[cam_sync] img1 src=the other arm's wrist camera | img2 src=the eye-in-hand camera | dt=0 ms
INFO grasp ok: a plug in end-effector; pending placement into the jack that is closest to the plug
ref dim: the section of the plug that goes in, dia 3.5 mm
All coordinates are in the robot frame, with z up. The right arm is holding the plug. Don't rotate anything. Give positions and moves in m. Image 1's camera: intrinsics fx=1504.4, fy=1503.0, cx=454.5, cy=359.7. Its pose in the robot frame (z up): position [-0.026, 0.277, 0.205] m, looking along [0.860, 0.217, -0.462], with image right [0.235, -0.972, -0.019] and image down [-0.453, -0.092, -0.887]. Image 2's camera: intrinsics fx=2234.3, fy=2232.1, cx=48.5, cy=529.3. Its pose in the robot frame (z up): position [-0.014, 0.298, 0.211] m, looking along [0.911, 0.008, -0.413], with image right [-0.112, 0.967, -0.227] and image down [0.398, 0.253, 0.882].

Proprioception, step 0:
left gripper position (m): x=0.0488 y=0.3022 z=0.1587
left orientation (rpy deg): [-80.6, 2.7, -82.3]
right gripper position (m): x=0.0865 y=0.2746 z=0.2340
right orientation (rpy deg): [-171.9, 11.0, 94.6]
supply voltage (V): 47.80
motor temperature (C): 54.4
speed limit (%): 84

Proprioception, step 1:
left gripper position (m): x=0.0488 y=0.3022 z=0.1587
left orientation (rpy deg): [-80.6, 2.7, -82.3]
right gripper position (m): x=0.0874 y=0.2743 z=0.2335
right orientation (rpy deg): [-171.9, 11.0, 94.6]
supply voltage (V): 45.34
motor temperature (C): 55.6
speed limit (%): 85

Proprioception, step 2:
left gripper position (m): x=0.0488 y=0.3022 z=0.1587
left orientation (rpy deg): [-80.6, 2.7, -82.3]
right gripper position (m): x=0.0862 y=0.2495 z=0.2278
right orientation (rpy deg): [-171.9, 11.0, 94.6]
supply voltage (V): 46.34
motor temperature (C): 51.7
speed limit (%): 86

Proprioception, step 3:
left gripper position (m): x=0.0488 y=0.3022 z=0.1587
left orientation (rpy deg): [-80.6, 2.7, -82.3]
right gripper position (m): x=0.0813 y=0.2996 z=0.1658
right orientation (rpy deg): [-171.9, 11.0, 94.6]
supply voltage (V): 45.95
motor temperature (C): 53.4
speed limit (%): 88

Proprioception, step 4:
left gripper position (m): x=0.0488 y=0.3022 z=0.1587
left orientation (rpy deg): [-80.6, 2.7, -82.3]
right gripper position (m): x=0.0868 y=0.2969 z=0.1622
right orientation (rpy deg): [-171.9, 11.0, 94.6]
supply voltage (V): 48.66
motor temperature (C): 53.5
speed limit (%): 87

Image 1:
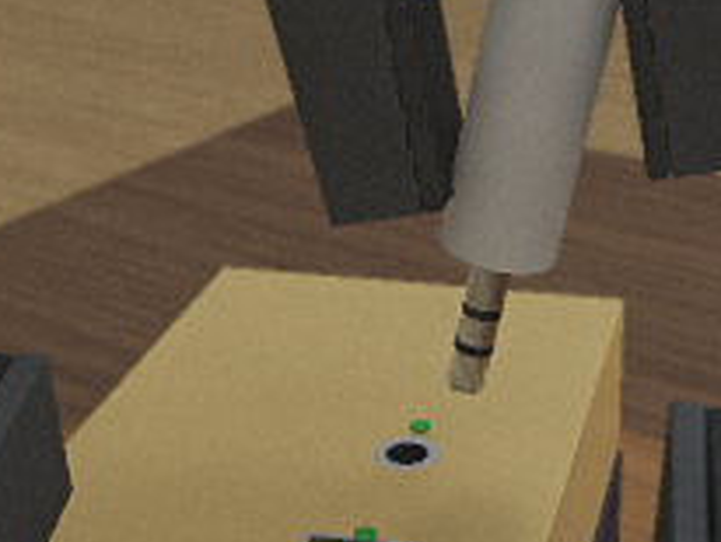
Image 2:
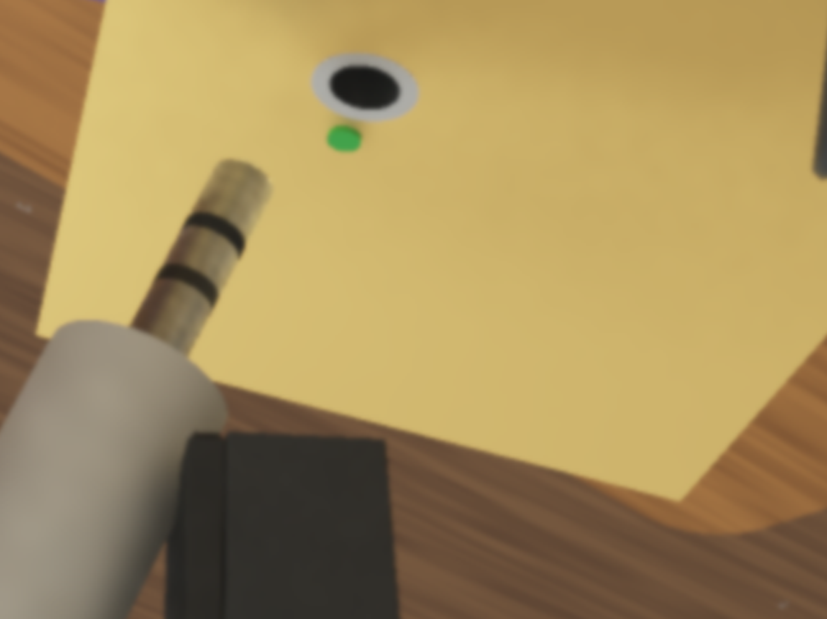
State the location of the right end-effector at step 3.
x=0.0813 y=0.2996 z=0.1658
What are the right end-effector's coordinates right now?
x=0.0868 y=0.2969 z=0.1622
